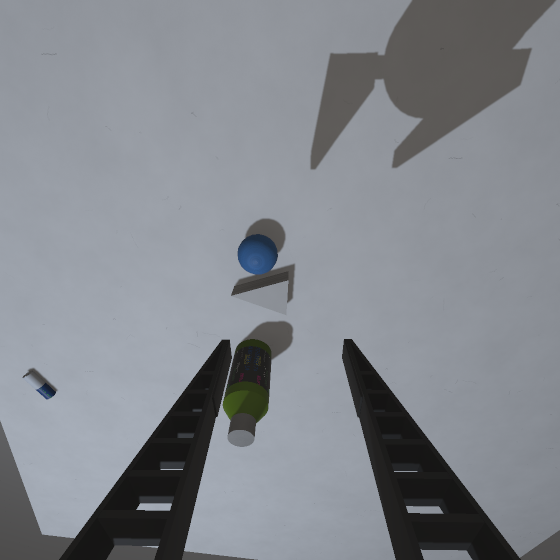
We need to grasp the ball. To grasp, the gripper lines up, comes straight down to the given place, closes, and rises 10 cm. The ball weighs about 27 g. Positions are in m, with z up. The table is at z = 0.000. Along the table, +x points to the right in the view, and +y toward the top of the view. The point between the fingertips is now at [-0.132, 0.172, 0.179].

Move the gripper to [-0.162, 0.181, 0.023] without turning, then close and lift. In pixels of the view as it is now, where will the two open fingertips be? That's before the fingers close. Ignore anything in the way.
[227, 244] and [288, 244]

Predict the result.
It's held firmly, and lifts cleanly.

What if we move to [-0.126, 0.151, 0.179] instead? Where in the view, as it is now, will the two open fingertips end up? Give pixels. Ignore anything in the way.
[244, 374] and [349, 374]

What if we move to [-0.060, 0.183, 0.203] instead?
[366, 365] and [503, 365]
